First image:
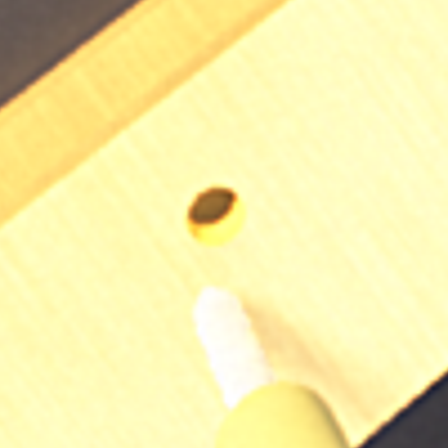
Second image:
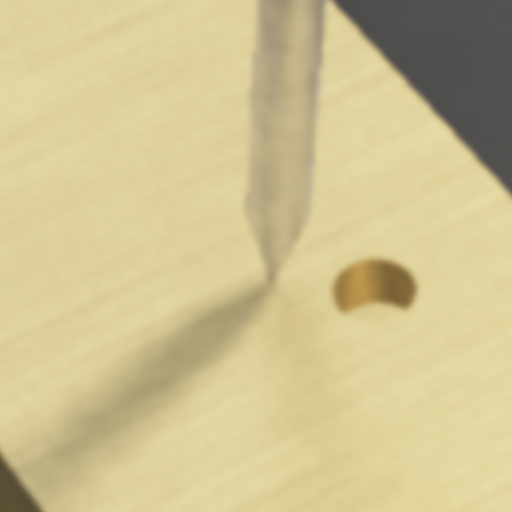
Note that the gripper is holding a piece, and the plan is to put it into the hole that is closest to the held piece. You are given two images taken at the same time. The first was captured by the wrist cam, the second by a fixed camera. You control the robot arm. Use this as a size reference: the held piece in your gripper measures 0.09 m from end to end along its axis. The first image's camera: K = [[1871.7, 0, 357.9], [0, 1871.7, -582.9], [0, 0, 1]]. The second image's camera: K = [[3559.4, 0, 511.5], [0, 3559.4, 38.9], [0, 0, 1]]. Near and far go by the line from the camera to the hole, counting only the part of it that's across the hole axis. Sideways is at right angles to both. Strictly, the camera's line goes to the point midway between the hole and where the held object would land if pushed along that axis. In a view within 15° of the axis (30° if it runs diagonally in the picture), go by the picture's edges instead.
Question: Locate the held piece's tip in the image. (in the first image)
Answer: (207, 289)
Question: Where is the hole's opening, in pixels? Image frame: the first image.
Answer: (216, 216)
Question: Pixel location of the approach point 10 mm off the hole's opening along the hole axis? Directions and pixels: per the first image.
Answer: (234, 262)
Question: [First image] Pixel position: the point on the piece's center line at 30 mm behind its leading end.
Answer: (267, 425)
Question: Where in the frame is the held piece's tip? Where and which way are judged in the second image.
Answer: (273, 277)
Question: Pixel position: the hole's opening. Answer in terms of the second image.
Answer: (374, 290)
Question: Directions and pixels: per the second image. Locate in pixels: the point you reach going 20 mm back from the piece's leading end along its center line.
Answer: (287, 57)
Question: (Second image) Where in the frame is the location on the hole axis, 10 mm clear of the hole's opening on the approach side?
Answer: (369, 183)
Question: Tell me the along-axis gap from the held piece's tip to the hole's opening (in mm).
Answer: 0.2 mm
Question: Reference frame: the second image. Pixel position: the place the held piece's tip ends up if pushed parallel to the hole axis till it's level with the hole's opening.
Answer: (273, 279)
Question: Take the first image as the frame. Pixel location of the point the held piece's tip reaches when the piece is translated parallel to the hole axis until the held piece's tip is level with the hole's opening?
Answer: (206, 288)
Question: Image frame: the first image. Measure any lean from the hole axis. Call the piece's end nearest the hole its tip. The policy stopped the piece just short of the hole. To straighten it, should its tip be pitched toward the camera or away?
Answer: Its tip should be pitched toward the camera.
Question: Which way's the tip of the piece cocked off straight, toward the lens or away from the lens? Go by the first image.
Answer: Away
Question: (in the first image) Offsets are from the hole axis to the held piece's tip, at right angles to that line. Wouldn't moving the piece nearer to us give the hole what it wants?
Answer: Yes
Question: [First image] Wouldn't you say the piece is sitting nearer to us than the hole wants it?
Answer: No
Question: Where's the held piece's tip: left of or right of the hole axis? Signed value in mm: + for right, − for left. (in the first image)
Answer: -3.1
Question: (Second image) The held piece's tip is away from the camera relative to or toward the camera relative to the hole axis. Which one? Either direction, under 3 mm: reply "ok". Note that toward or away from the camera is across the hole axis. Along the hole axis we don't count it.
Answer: ok
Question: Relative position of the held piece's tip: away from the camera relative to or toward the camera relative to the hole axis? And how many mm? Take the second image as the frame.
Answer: away, 1.5 mm
